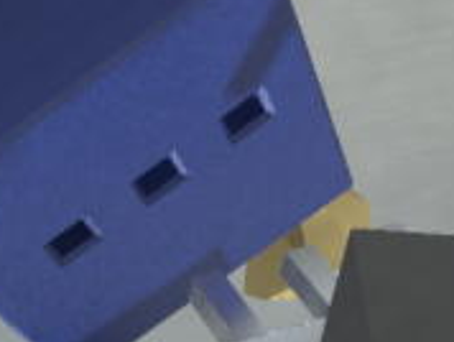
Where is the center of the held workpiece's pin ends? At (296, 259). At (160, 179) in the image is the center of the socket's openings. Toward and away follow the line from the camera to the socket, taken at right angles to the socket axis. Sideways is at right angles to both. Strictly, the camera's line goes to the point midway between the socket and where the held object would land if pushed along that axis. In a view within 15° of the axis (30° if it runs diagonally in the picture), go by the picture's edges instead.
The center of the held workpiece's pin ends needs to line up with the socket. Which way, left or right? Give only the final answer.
Left

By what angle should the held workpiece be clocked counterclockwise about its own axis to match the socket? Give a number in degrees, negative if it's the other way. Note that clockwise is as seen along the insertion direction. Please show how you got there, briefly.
Across its leading end, its midline runs from (190, 288) to (395, 232)
Matched to the socket, that would run from (198, 328) to (395, 190)
So it's rolled about 31° clockwise
=> 31

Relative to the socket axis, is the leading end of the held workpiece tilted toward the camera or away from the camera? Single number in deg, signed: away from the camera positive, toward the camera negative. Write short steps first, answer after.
If it were straight, the held workpiece would be seen about 64° from end-on
It's seen about 54° from end-on
Its tail end leans 64 - 54 = 10° toward the camera, so its leading end points away from the camera
=> 10

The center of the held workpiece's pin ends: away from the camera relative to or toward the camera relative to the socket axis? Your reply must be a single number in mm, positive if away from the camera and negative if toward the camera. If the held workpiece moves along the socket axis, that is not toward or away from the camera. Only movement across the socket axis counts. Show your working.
Leading end at (296, 259), socket at (160, 179)
Gap along the axis ≈ 11.9 mm
Pushed straight in, it lands at (241, 190)
Its miss has a component of 57.9 px away from the camera
Scale that way ≈ 4.53 px/mm
Offset = 57.9 / 4.53 = 12.8 mm
=> 12.8

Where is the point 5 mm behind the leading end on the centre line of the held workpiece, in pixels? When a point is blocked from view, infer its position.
(319, 287)

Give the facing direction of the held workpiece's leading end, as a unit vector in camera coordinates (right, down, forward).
[-0.39, -0.64, 0.66]

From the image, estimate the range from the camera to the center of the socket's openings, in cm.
12.9 cm

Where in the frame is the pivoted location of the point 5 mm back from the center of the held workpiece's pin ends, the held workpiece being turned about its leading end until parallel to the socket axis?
(321, 290)

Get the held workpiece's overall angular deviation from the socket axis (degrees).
9
